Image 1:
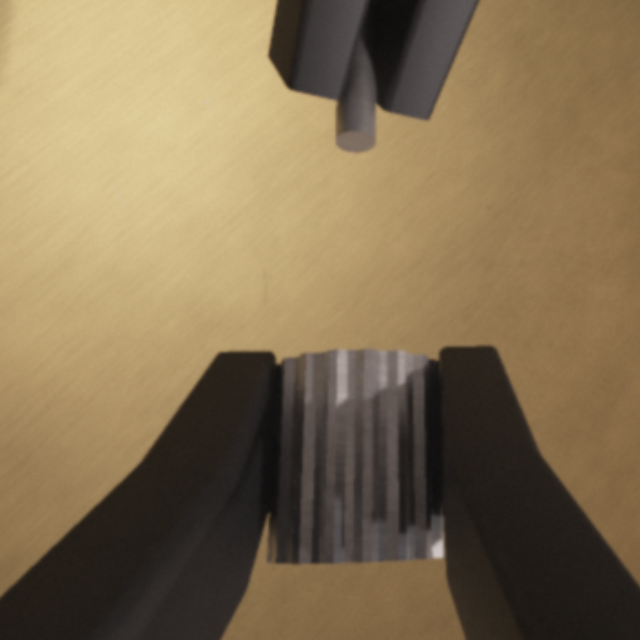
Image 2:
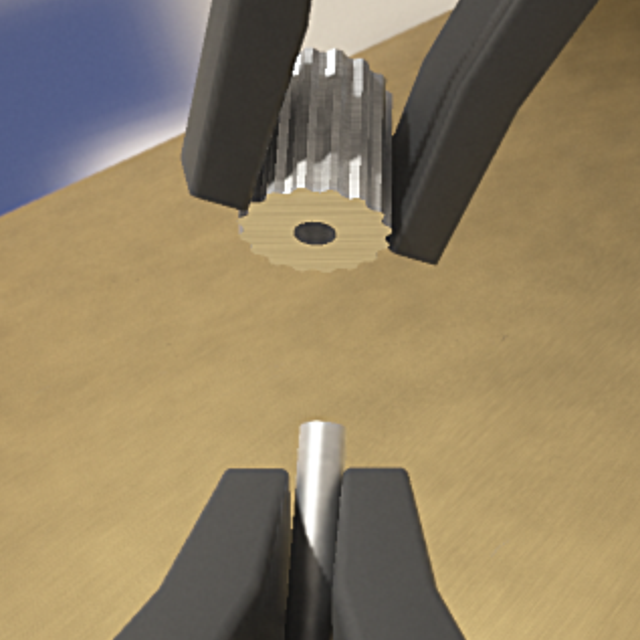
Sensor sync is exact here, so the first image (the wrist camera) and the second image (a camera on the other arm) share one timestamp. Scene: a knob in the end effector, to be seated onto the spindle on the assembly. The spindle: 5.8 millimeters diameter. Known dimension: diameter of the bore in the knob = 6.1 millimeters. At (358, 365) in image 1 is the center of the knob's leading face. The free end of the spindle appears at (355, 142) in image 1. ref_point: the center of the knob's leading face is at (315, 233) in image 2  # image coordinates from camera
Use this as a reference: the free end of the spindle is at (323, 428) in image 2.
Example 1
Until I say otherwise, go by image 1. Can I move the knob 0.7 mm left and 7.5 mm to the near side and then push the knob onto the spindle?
Not yet. Swing the knob's tail end 4.7° to the near side, pivoting on its leading end. Then make that move, and guide it straight on.
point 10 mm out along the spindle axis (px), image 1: (354, 205)
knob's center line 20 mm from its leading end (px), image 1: (357, 526)
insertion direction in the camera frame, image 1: [-0.04, -0.90, 0.43]
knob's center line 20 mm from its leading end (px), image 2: (320, 119)
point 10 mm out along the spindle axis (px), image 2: (328, 351)
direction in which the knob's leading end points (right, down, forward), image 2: [-0.01, 0.92, -0.40]
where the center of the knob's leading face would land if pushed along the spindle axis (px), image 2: (299, 441)
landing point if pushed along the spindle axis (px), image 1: (360, 169)
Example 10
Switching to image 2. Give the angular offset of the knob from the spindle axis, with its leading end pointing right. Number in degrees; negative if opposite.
1.2
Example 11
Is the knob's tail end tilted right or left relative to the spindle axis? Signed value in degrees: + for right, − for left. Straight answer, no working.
-1.2
